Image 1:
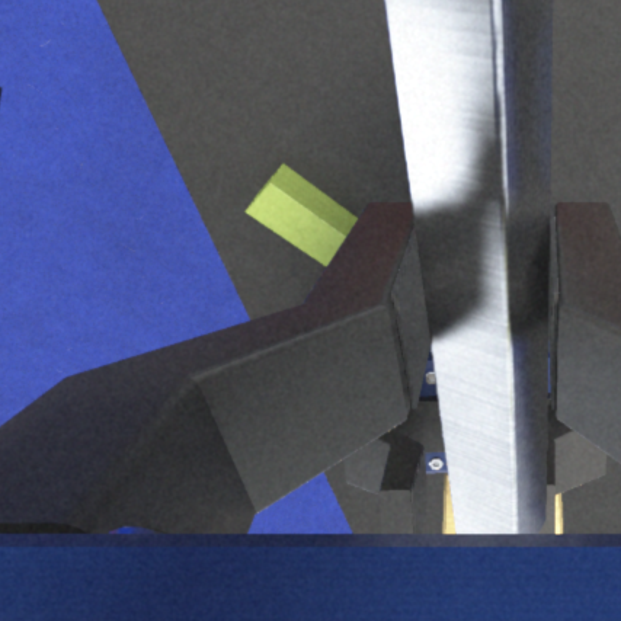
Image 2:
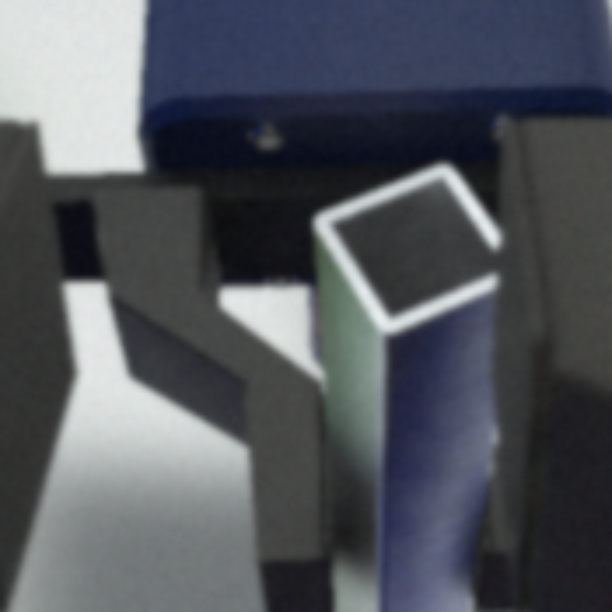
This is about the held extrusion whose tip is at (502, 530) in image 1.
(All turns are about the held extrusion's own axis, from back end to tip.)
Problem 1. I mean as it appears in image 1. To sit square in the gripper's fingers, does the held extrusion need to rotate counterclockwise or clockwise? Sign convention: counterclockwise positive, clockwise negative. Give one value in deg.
25
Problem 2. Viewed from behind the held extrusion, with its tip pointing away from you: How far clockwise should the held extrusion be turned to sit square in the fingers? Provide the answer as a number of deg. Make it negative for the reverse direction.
-25
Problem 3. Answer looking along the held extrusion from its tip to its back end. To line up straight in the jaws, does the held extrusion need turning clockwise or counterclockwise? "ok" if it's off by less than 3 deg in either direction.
clockwise
